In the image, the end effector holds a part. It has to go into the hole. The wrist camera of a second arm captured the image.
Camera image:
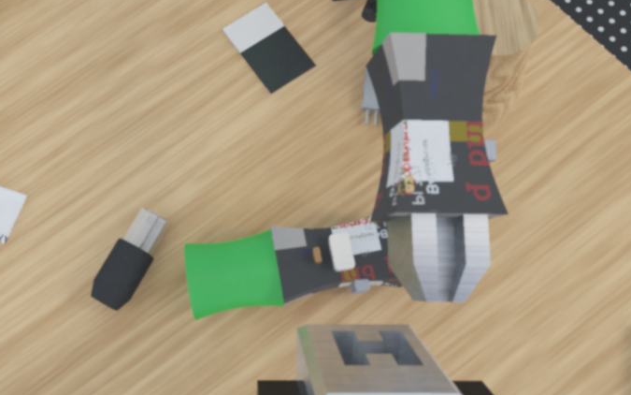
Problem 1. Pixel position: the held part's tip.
[437, 301]
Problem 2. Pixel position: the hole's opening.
[374, 346]
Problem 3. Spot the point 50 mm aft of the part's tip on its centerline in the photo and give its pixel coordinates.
[429, 110]
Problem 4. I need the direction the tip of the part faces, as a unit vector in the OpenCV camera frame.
[-0.01, 0.99, -0.15]
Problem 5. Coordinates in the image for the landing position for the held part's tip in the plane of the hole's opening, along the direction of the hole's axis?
[434, 344]
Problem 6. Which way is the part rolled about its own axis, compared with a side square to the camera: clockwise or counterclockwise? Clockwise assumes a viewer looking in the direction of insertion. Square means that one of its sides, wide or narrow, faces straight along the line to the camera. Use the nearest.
counterclockwise
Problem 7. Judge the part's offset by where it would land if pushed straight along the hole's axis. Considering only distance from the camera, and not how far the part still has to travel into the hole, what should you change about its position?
Move it closer to the camera
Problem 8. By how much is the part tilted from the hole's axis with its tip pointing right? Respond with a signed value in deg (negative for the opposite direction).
+5
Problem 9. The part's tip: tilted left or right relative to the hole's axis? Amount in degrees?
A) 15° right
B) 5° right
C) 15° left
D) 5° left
B
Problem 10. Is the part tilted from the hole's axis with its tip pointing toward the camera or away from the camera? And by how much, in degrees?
toward, 20°
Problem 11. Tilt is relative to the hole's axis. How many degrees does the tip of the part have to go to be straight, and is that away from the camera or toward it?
20°, away from the camera
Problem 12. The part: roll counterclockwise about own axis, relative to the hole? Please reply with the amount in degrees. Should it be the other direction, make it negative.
+2
